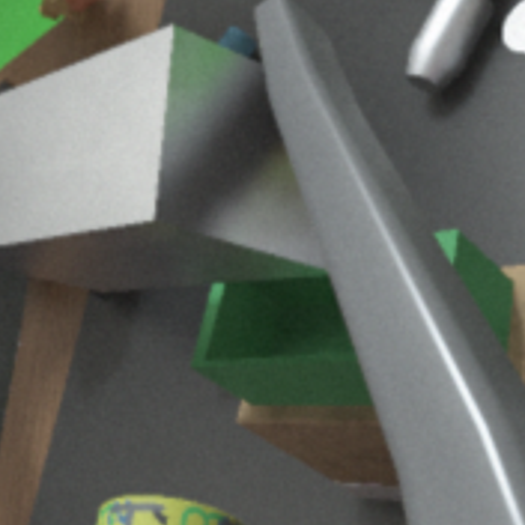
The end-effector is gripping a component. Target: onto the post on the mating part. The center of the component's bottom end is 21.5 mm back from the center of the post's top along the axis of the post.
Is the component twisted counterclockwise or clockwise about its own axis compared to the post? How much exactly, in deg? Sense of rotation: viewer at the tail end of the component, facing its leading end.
3° clockwise
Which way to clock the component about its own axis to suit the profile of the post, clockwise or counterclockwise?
counterclockwise
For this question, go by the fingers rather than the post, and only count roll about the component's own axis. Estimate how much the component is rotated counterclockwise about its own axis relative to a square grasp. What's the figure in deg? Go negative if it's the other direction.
-25
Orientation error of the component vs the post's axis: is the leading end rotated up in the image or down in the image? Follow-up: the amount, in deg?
15° up
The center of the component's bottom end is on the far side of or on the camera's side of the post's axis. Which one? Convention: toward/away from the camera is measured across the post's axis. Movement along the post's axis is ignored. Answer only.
far side
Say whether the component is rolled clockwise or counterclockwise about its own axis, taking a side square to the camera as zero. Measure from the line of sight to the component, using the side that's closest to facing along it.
counterclockwise
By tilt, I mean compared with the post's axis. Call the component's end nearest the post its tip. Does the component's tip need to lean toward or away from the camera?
It needs to lean toward the camera.
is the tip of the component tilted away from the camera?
yes
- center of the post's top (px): [312, 304]
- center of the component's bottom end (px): [212, 208]
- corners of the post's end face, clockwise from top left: [218, 264], [457, 229], [440, 357], [190, 367]
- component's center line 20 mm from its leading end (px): [114, 178]
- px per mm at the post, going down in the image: 6.1
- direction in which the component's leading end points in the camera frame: [0.77, 0.27, 0.57]
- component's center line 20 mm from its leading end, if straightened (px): [125, 142]
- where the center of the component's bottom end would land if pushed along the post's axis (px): [295, 271]
